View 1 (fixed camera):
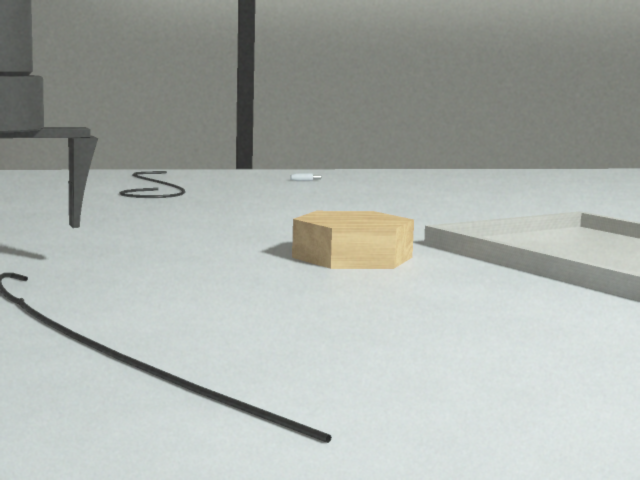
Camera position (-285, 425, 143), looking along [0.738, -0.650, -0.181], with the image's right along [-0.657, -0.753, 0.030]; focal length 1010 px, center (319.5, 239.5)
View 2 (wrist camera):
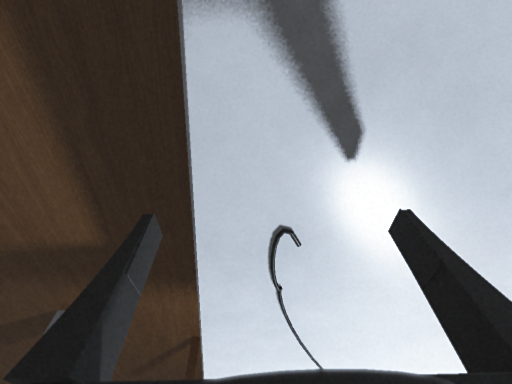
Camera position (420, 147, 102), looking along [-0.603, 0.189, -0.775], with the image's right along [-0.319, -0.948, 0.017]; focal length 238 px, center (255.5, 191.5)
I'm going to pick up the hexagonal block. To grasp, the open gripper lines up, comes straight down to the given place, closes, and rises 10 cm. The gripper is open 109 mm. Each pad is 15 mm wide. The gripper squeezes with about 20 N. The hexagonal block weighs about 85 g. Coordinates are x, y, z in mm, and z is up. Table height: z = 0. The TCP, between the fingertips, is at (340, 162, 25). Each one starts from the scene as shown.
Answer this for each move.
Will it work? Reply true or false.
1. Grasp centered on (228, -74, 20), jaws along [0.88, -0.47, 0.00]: true
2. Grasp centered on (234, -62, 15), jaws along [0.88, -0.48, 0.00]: true
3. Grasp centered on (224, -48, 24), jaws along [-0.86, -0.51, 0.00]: true
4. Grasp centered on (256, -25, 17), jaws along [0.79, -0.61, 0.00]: false
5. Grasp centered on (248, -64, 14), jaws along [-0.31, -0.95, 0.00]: true
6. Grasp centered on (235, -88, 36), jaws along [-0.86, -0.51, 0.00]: false
